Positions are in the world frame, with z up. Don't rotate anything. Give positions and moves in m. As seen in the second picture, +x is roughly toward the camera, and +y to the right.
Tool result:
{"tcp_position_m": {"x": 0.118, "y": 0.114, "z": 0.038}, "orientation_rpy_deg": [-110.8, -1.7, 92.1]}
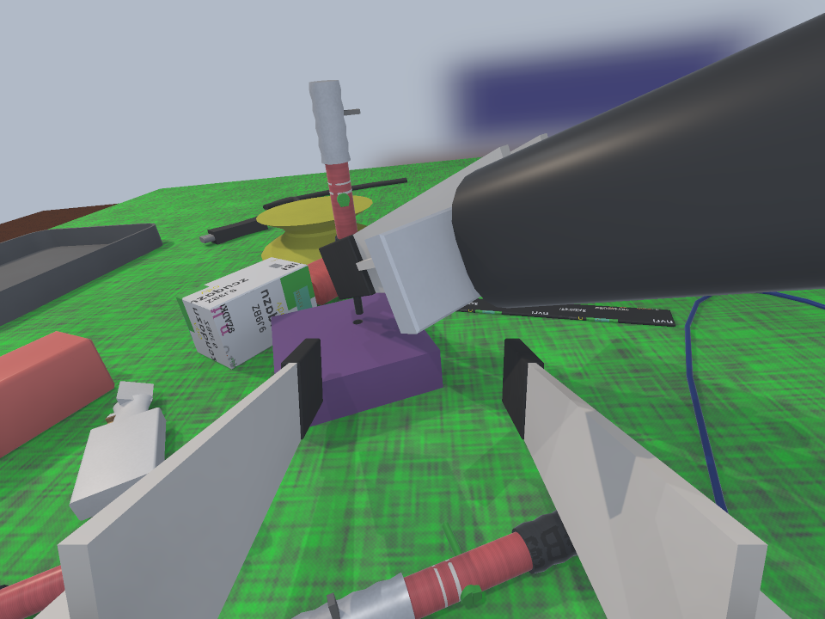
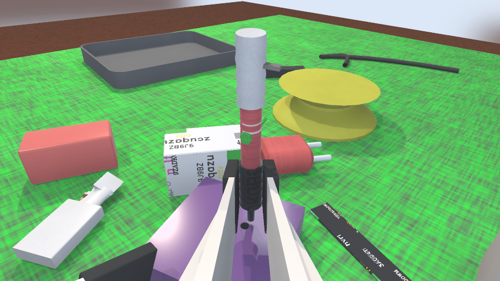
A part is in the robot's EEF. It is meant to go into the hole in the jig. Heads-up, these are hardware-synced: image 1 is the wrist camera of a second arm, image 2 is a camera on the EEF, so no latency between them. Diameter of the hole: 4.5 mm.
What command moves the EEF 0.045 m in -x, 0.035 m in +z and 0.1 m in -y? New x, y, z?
{"x": 0.073, "y": 0.014, "z": 0.073}

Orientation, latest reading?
[-110.8, -1.7, 92.1]

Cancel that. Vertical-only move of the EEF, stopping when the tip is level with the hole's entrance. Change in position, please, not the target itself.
{"x": 0.000, "y": 0.000, "z": -0.003}
